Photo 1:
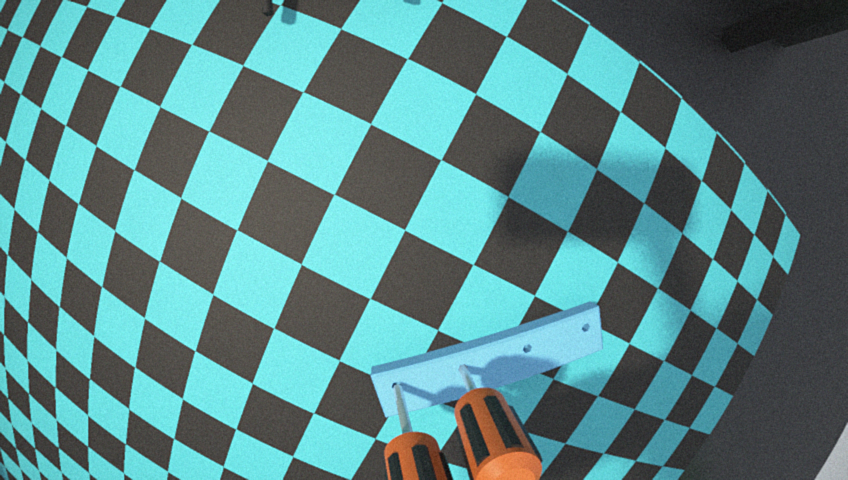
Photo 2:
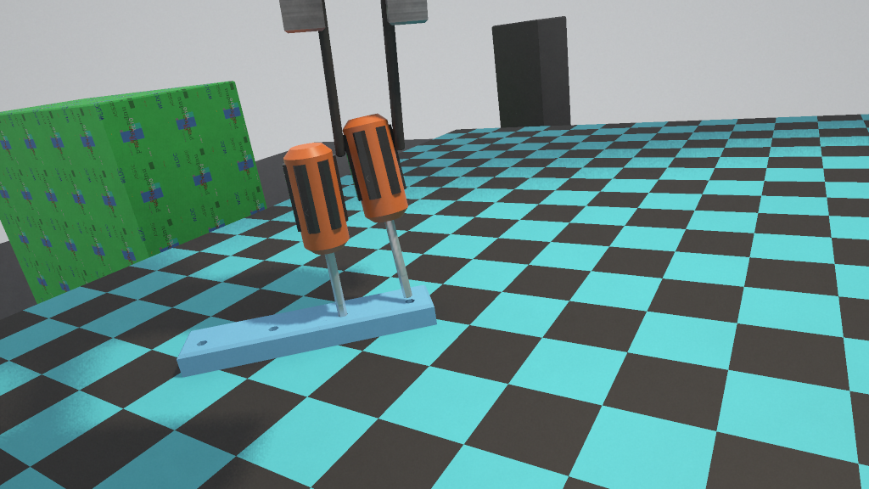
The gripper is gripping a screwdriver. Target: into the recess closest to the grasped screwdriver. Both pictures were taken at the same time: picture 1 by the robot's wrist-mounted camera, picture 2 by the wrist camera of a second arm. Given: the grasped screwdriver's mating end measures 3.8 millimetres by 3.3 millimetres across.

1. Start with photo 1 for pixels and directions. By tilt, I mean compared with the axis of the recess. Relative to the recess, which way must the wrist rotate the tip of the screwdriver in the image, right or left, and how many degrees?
Right, 5.6 degrees
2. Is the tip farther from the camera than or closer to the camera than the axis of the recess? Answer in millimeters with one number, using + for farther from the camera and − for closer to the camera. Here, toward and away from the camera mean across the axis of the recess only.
-0.7
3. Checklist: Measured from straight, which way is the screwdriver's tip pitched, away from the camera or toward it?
The tip is pitched 6.9° toward the camera.
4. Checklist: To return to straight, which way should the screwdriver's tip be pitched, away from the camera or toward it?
The tip should be pitched 6.9° away from the camera.
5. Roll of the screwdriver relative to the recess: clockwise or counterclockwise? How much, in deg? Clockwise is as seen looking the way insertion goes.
Unclear from this view: somewhere between 16.0 deg clockwise and 14.0 deg counterclockwise. A closer look or another angle would help.
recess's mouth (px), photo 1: x=396, y=386
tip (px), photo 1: x=397, y=387
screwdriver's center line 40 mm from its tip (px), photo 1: x=413, y=457
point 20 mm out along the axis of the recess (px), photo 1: x=397, y=411
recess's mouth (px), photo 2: x=409, y=301
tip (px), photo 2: x=408, y=296
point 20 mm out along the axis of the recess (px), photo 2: x=402, y=257
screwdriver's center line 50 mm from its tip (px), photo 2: x=378, y=180
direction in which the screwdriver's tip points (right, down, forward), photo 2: [0.22, 0.95, 0.23]
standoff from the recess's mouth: 2.4 mm
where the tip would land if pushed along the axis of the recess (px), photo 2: x=409, y=302
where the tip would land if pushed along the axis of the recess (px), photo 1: x=397, y=384
